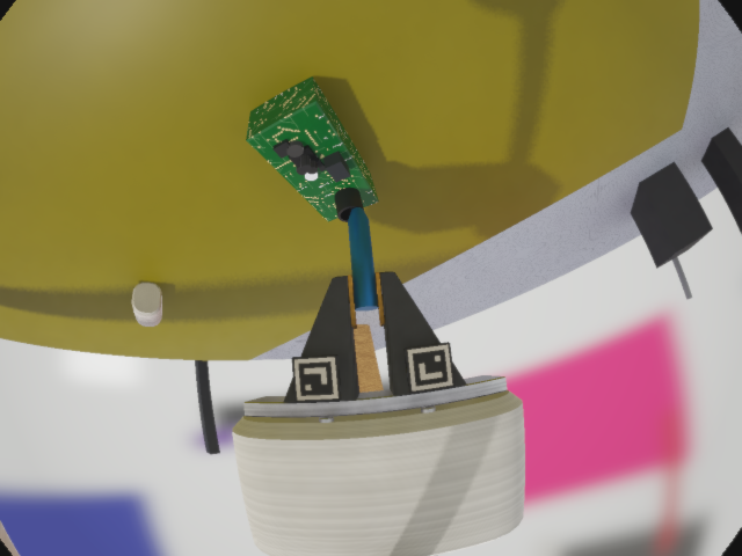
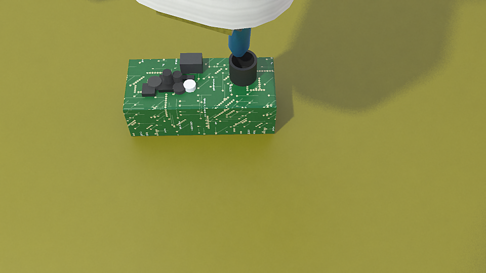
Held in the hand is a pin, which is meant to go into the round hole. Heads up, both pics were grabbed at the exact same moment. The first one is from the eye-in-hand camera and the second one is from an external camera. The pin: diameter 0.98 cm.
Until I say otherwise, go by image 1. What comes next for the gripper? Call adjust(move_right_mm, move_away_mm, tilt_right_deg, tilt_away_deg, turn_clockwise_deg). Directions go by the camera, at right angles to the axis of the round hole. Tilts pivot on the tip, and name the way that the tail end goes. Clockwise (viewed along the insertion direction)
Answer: adjust(-3.3, 3.0, 7, -4, 0)

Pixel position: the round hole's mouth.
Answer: (351, 214)

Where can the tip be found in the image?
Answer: (357, 210)

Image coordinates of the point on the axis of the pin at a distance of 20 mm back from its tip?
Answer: (361, 248)

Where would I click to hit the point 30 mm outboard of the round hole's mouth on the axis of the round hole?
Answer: (363, 269)

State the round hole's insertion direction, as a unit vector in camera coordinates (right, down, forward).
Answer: [-0.20, -0.91, 0.37]

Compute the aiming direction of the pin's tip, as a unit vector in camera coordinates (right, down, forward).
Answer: [-0.09, -0.95, 0.29]

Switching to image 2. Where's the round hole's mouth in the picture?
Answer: (243, 59)

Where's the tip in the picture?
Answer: (238, 52)

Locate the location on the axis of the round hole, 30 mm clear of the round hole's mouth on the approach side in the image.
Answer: (242, 11)

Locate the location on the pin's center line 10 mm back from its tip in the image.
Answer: (239, 39)

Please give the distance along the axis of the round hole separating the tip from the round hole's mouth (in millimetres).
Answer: 0.8

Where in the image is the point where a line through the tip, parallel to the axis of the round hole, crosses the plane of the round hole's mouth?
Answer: (238, 53)

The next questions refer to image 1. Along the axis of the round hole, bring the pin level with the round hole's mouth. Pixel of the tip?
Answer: (357, 209)

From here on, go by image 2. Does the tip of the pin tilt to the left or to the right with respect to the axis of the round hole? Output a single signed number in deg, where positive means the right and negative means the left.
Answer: -3
